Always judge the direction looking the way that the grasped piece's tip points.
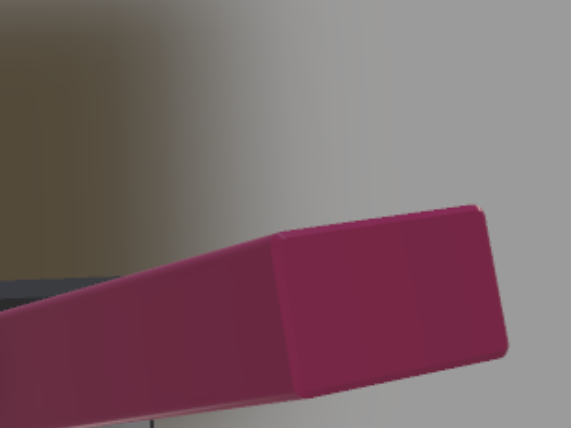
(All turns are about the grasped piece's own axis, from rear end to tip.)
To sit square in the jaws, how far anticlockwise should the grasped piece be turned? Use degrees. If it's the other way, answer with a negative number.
6.2
